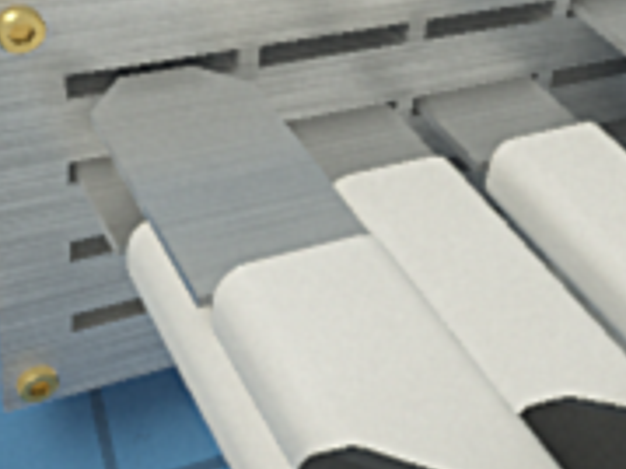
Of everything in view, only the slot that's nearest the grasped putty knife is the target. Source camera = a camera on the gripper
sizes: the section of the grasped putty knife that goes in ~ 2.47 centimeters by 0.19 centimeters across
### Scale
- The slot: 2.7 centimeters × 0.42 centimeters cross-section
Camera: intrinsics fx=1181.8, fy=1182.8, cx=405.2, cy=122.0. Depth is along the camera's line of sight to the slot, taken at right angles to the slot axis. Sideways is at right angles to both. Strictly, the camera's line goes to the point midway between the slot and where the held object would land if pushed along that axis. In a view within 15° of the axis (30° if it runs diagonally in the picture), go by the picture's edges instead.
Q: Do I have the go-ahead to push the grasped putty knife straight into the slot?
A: Yes. It's lined up and straight, so guide it straight in.
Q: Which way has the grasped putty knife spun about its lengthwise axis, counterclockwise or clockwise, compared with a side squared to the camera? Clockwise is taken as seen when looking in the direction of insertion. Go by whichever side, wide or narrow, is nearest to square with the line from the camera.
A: clockwise
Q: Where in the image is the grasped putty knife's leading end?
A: x=156, y=74
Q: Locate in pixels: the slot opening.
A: x=155, y=73
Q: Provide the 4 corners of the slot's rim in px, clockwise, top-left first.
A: x=65, y=75, x=240, y=48, x=238, y=71, x=65, y=99
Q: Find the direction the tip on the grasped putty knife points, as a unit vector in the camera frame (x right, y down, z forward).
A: [-0.49, -0.53, 0.69]
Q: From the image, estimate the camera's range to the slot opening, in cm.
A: 18.1 cm
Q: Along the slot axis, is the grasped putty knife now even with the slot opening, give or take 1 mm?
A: yes
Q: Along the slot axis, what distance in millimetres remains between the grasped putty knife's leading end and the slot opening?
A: 0.2 mm
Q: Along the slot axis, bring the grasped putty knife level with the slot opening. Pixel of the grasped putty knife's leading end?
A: x=155, y=74
